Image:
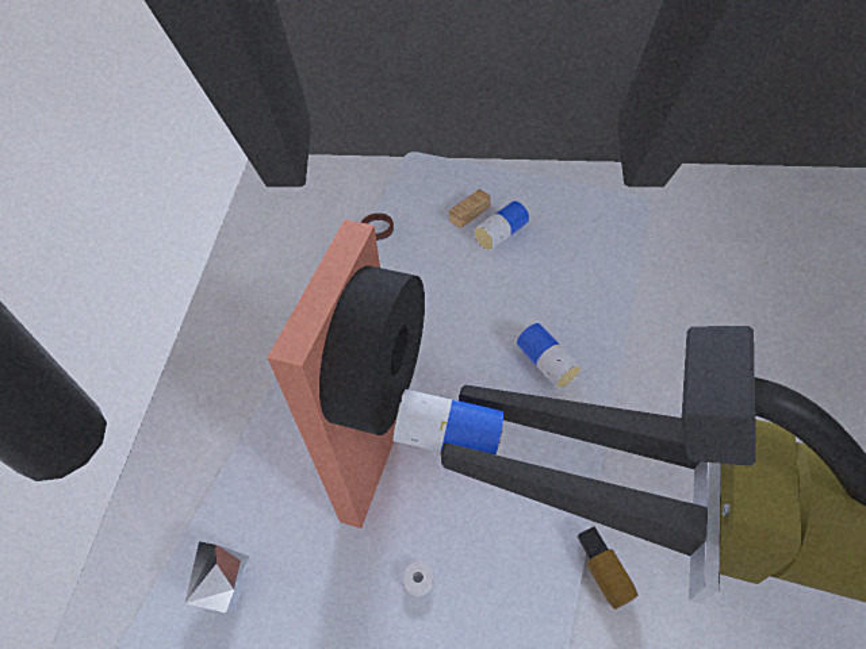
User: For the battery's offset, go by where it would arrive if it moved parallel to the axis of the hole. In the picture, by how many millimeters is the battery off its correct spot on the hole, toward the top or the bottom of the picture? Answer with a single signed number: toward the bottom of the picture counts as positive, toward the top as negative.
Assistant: +31.3 mm
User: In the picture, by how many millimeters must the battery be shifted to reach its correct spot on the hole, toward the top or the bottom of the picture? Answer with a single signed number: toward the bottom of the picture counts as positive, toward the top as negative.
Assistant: -31.3 mm
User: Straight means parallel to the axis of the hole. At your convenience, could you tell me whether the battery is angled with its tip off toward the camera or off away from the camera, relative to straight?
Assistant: Toward
